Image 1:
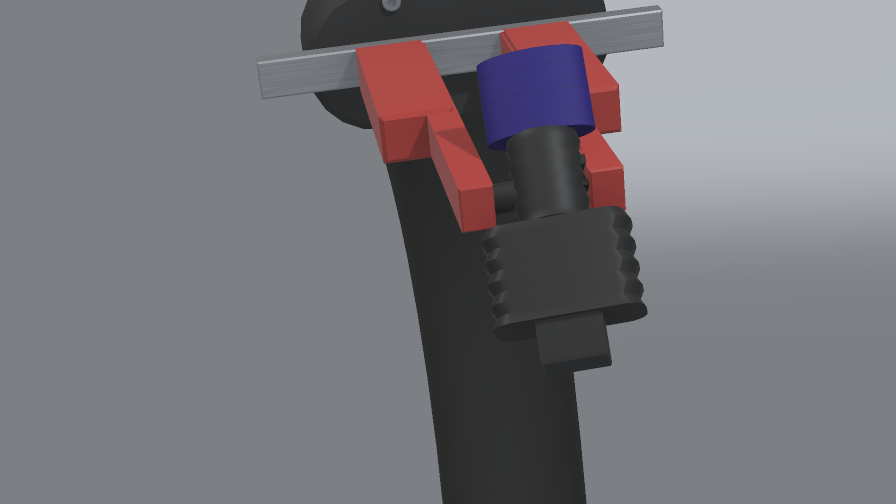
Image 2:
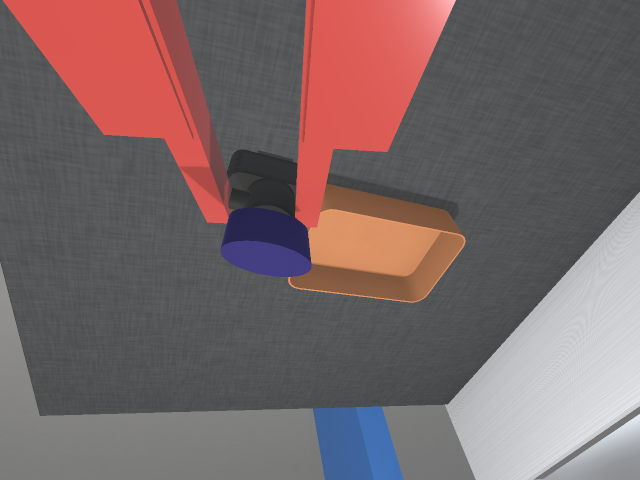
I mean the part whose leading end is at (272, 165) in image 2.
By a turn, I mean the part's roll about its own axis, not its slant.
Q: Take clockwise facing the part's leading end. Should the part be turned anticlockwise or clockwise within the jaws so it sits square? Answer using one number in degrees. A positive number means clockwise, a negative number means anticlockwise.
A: +12
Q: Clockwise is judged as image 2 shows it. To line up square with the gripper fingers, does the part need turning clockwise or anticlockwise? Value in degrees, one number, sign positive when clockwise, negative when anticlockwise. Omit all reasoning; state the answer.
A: -12
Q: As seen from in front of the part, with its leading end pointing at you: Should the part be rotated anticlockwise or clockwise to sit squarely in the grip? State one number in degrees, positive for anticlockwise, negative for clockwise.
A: -12
